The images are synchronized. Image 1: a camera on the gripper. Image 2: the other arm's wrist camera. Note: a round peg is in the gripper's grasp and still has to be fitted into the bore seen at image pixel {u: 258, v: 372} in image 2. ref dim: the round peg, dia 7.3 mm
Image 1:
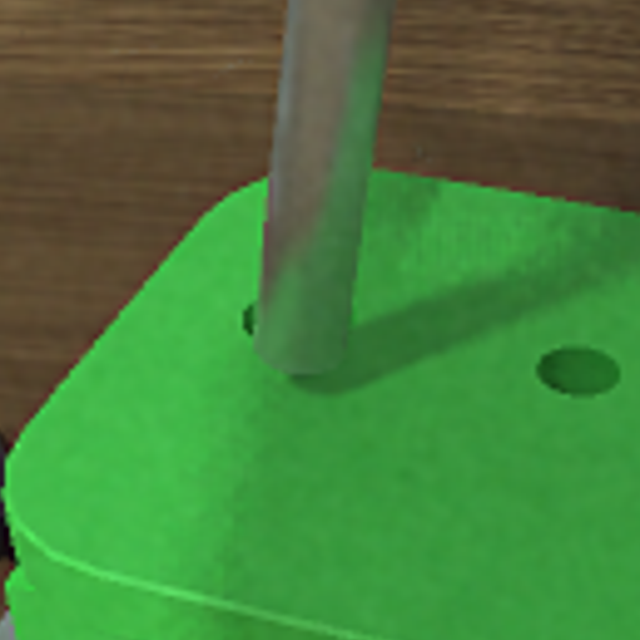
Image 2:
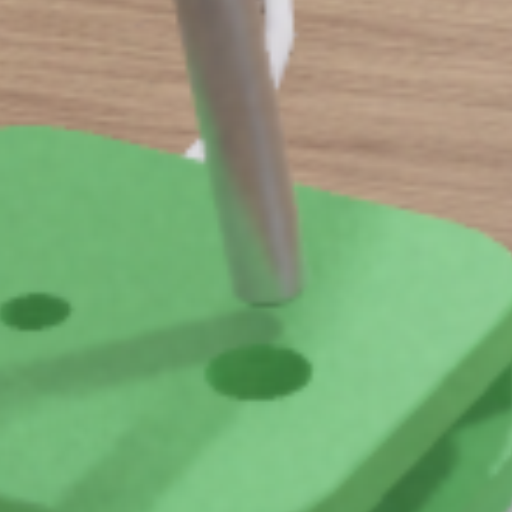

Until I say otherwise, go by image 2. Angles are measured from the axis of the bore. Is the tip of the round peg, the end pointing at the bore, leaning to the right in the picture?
Yes
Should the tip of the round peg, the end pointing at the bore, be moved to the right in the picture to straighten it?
No
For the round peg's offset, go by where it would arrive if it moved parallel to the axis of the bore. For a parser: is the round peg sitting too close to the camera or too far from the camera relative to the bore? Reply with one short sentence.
It is too far from the camera.
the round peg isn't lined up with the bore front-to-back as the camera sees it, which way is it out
back, away from the camera
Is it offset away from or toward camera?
Away
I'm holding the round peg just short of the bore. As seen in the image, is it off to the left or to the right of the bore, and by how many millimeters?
To the right, 1.7 mm
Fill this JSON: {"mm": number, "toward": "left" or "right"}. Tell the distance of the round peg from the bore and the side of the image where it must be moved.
{"mm": 1.7, "toward": "left"}
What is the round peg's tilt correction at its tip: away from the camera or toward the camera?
The tip needs 5° away from the camera.
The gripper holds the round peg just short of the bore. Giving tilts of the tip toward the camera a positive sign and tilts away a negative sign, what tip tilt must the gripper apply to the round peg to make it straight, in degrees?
-5°
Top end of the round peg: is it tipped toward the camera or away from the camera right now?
away
